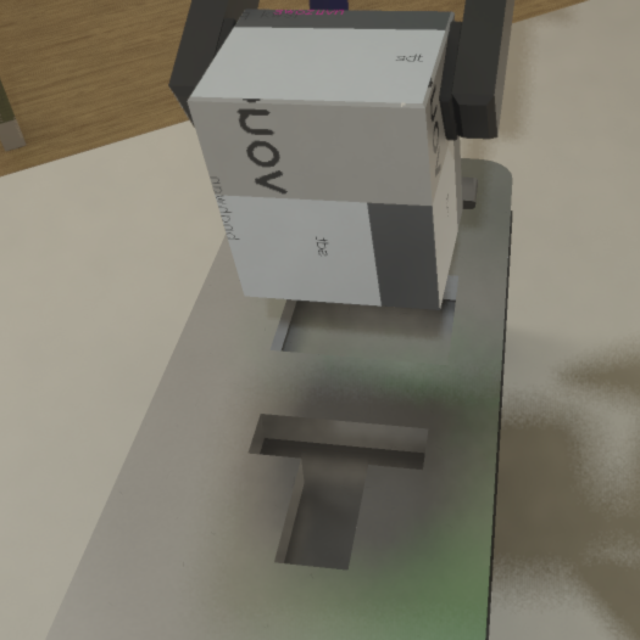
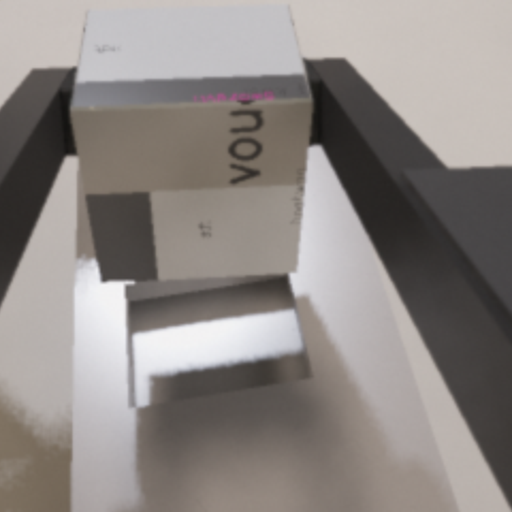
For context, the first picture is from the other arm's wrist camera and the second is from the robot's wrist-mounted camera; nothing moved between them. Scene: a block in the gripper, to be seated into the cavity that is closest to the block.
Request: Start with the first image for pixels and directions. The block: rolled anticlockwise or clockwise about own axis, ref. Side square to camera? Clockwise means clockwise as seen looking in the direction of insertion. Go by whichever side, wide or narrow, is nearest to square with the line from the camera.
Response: Clockwise
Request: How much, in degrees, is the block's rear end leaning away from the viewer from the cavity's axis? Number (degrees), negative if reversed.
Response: -3.0
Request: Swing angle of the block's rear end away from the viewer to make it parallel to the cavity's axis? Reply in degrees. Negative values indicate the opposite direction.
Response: 3.0
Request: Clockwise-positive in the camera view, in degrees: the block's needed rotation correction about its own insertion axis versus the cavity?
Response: -3.9°
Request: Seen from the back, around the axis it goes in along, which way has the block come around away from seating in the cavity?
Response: Clockwise
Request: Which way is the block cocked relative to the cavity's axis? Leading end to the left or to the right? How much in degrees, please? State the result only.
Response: 5.0 degrees right
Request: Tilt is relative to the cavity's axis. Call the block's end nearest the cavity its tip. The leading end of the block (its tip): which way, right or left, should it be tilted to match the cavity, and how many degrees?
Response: Left, 5.0°
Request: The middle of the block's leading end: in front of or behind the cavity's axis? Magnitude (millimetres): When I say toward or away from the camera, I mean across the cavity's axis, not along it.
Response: 10.7 mm in front
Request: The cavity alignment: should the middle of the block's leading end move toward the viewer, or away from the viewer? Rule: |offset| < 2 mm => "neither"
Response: Away
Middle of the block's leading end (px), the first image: [357, 253]
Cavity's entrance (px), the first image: [368, 311]
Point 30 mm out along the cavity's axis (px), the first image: [365, 205]
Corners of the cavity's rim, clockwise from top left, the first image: [298, 263], [458, 275], [447, 365], [269, 350]
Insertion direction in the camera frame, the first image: [-0.01, 0.71, 0.70]
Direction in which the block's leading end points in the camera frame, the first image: [0.08, 0.67, 0.74]
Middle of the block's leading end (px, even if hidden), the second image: [197, 222]
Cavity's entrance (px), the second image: [213, 328]
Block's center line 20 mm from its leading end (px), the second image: [194, 154]
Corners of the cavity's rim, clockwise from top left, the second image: [123, 283], [286, 258], [313, 377], [128, 408]
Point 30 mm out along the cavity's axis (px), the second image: [200, 250]
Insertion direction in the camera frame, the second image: [0.06, 0.71, 0.70]
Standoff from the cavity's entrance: 25.4 mm
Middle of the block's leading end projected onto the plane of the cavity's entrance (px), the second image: [207, 288]
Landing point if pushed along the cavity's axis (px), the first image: [361, 342]
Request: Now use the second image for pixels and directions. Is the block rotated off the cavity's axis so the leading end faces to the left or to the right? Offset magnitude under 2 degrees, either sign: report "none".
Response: Left
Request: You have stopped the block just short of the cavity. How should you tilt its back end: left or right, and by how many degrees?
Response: Left, 4.5°
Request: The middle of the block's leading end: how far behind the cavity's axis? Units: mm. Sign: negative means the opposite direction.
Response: 10.9
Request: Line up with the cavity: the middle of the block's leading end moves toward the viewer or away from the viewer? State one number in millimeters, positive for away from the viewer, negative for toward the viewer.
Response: -10.9
